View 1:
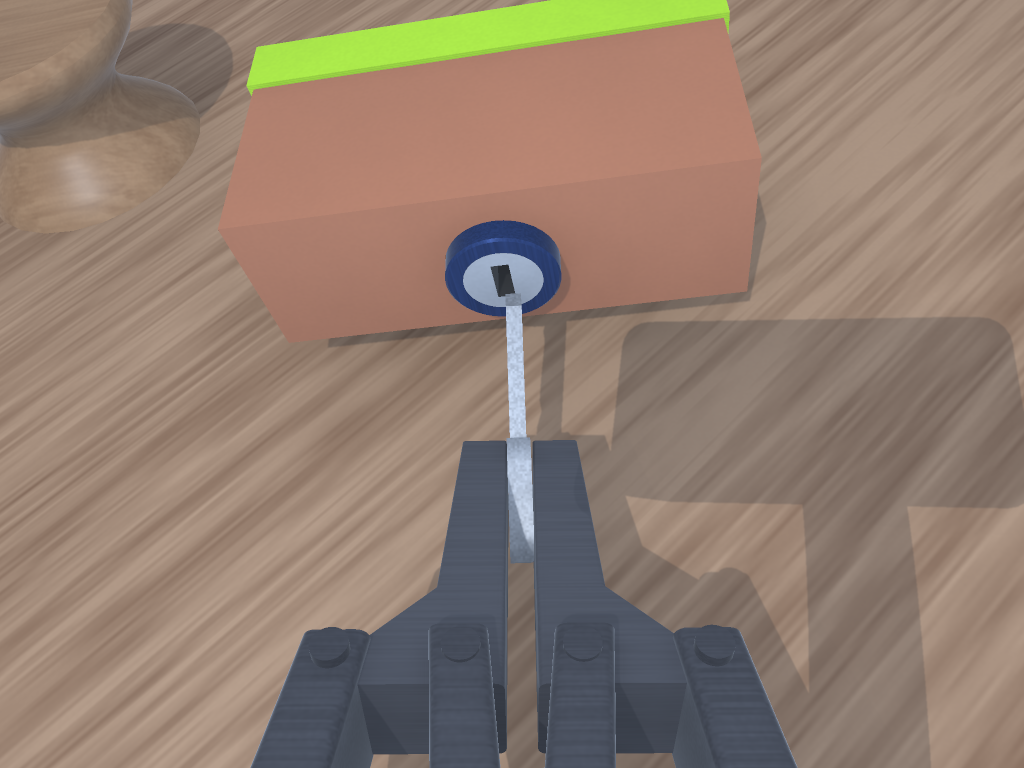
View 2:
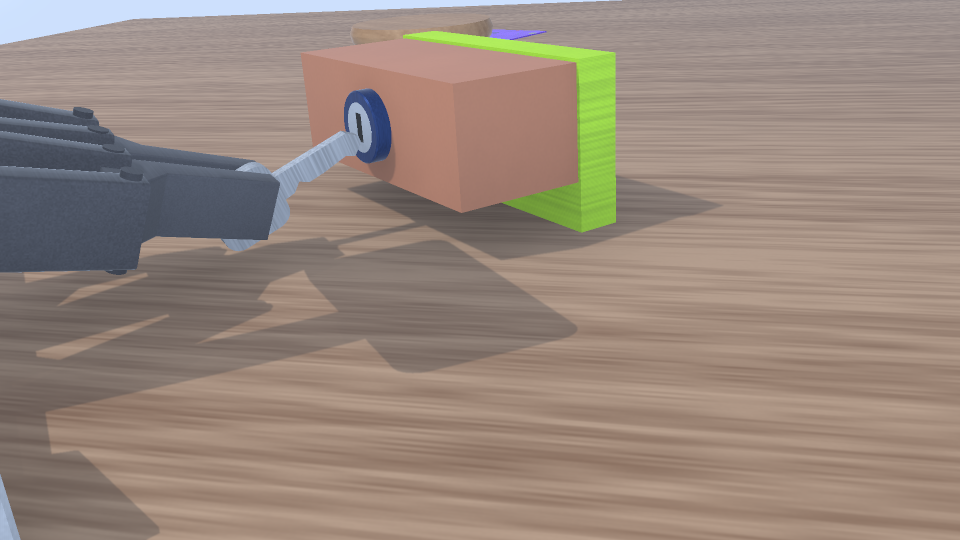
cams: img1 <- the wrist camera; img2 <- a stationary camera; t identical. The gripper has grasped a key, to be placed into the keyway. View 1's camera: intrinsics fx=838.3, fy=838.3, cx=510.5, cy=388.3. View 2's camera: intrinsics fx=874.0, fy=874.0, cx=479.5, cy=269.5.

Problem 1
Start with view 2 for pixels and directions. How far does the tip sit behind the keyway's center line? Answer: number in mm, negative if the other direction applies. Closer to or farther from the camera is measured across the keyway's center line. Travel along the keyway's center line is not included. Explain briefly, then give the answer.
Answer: View 2: tip at [357, 137], keyway at [359, 127]
View 1: tip at [513, 295], keyway at [503, 281]
Let g be the gap along the axis, d the offset away from view 2's camera, and s the offset downward in view 2
s ≈ 2.5 mm
In view 2 it looks 1.1 mm out along the axis: 0.91 g + 0.42 d = 1.1
In view 1 it looks 1.6 mm across the axis (right is positive): -0.92 d + 0.38 s = 1.6
Solving: g = 1.5 mm, d = -0.7 mm
=> -0.7
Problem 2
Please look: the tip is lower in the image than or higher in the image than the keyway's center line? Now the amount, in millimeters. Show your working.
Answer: Tip at [357, 137], keyway at [359, 127]
Gap along the axis ≈ 1.5 mm
Pushed straight in, it lands at [362, 136]
Its miss has a component of 9.5 px toward the bottom of the picture
Scale that way ≈ 3.87 px/mm
Offset = 9.5 / 3.87 = 2.5 mm
=> Lower, 2.5 mm
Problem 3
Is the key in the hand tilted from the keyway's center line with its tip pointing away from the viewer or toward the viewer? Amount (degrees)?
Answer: Toward, 7°
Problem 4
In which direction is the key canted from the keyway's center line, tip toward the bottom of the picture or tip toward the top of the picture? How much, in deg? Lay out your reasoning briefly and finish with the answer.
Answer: Tip at [357, 137]
20 mm back along its center line: [293, 177]
If it were straight, that would be at [285, 151]
The difference has a component of 27.0 px toward the bottom of the picture
At about 4.01 px/mm, that's 27.0 / 4.01 = 6.7 mm
Its rear end leans asin(6.7 / 20) = 20° that way, so its tip points toward the top of the picture
=> Up, 20°
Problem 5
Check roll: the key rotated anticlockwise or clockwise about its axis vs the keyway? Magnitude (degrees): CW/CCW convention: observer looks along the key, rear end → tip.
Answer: Clockwise, 8°
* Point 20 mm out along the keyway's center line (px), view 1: [504, 380]
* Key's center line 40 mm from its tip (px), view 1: [521, 540]
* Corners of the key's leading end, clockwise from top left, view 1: [505, 293], [520, 293], [520, 297], [505, 298]
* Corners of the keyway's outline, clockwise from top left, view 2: [355, 112], [360, 113], [363, 143], [358, 141]
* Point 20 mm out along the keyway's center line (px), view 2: [288, 141]
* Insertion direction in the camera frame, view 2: [0.83, -0.25, 0.50]
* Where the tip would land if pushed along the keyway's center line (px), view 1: [513, 288]
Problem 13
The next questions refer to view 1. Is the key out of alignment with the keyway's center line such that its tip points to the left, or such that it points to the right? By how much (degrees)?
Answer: Left, 1°
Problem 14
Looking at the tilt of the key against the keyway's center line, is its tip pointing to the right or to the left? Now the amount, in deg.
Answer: Left, 1°
